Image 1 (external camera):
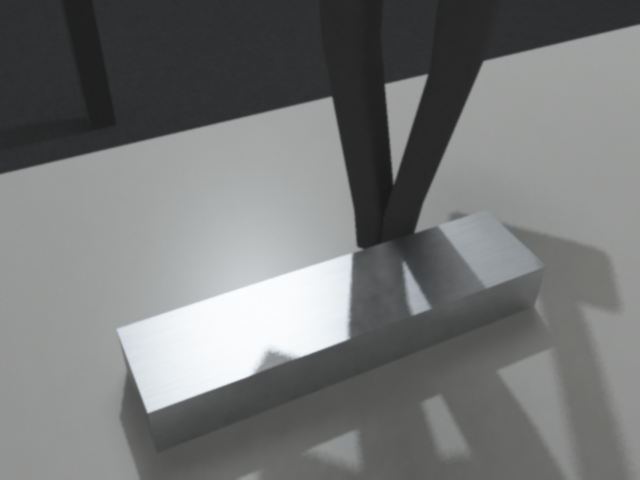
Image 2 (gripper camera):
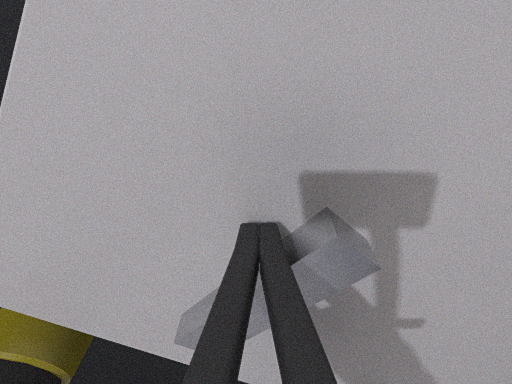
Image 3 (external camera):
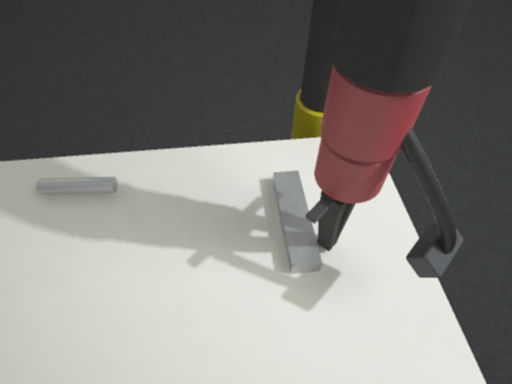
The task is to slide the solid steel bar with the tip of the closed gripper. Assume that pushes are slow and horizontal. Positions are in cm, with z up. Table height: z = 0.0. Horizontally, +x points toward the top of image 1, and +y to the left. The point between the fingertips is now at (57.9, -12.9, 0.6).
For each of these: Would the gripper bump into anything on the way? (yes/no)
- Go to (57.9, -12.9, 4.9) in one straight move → no
